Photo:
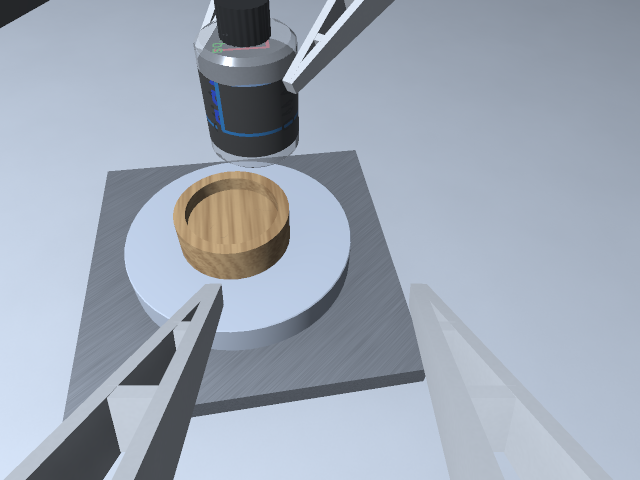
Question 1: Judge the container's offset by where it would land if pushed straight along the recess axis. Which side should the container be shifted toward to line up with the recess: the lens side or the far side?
the lens side
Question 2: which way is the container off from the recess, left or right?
right
